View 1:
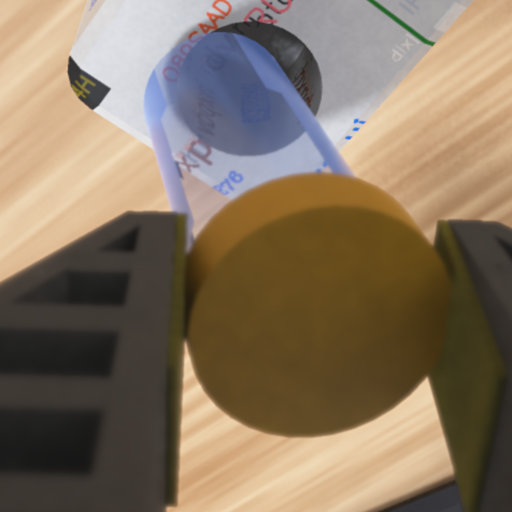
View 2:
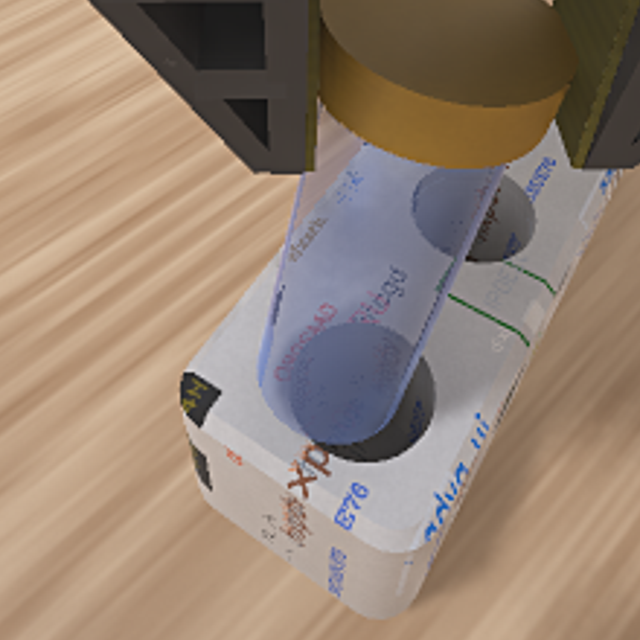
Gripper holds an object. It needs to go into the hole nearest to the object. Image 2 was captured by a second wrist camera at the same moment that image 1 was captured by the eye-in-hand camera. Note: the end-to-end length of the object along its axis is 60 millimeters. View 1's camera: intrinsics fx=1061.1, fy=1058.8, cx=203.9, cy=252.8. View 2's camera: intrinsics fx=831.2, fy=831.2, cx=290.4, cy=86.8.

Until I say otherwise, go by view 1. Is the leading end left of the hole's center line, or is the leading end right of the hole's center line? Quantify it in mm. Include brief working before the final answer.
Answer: Leading end at x=214, y=100, hole at x=249, y=91
Gap along the axis ≈ 3.6 mm
Pushed straight in, it lands at x=215, y=90
Its miss has a component of 34.3 px left
Scale that way ≈ 7.13 px/mm
Offset = 34.3 / 7.13 = 4.8 mm
Answer: 4.8 mm left
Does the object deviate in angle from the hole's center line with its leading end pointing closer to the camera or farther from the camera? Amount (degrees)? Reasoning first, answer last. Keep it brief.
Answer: Leading end at x=214, y=100
50 mm back along its center line: x=296, y=274
If it were straight, that would be at x=212, y=310
The difference has a component of 29.3 px closer to the camera
At about 8.51 px/mm, that's 29.3 / 8.51 = 3.4 mm
Its rear end leans asin(3.4 / 50) = 4° that way, so its leading end points farther from the camera
Answer: 4° farther
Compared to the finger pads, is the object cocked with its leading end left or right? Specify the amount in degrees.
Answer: 9° left
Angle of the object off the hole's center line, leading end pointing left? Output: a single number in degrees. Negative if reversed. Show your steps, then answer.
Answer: Leading end at x=214, y=100
50 mm back along its center line: x=296, y=274
If it were straight, that would be at x=212, y=310
The difference has a component of 85.0 px right
At about 10.32 px/mm, that's 85.0 / 10.32 = 8.2 mm
Its rear end leans asin(8.2 / 50) = 9° that way, so its leading end points left
Answer: 9
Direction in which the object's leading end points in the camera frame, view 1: [-0.15, -0.46, 0.87]
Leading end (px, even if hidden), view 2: x=328, y=376
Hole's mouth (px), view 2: x=361, y=388
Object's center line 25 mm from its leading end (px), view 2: x=367, y=261
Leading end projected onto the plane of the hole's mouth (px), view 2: x=327, y=388
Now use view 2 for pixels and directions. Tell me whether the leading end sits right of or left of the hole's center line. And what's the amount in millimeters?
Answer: 4.8 mm left
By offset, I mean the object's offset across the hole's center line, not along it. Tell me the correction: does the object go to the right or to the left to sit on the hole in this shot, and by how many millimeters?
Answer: To the right, 4.8 millimeters
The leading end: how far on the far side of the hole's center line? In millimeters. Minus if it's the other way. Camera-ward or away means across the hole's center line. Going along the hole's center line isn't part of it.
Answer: -0.7
